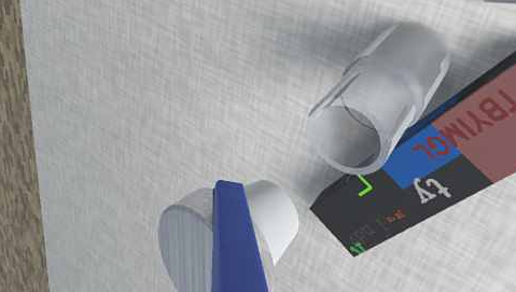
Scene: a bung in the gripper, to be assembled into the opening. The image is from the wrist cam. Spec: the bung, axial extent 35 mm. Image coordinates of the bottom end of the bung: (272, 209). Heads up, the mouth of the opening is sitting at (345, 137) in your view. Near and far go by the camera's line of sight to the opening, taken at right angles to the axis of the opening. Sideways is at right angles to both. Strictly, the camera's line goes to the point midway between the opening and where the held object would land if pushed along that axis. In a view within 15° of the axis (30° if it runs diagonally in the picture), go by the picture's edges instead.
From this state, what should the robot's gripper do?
Swing the bung's rear end 8.5° right, pivoting on its leading end. Shift the bung 4 mm right and 9 mm toward the camera. Then guide it straight in.
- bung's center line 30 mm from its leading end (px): (209, 259)
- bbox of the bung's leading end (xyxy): [248, 179, 298, 239]
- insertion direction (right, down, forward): [0.60, -0.32, 0.73]
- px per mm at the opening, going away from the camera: 2.0
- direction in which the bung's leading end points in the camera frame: [0.70, -0.23, 0.67]
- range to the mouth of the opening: 19.2 cm
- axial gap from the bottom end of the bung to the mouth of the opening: 44 mm
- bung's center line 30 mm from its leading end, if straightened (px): (219, 272)
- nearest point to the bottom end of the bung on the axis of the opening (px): (292, 204)
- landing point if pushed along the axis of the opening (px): (327, 144)
